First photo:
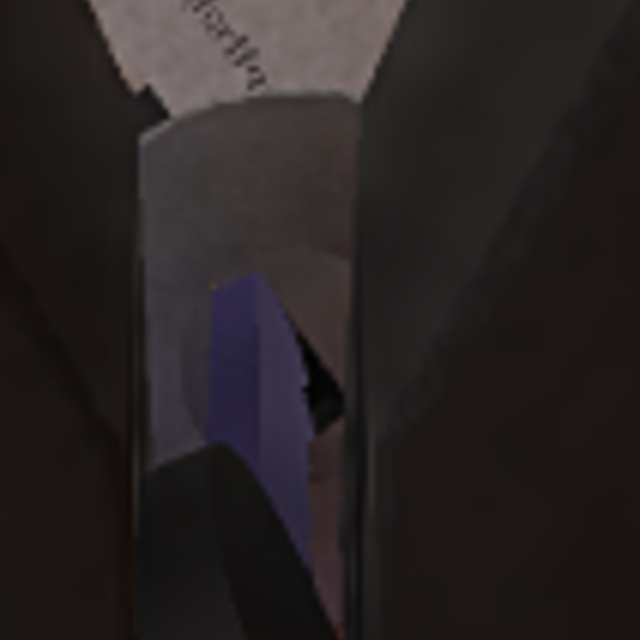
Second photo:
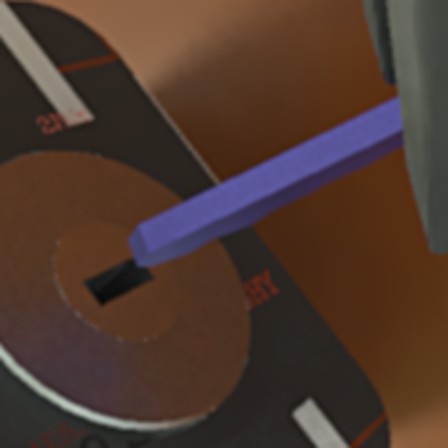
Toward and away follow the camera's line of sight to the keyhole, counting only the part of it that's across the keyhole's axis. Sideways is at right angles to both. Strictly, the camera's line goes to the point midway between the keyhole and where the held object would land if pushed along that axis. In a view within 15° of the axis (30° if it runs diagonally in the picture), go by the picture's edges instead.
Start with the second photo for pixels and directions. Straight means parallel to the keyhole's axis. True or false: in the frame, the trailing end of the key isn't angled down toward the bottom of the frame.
False

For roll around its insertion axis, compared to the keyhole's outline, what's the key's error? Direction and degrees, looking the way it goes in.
Clockwise 13°

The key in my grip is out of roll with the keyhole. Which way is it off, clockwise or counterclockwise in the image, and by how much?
Clockwise, by 13°.

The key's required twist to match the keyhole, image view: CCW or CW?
CCW

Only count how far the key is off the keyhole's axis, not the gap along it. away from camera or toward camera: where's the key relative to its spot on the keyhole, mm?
toward camera, 3.1 mm

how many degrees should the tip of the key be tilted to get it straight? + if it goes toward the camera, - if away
-13°
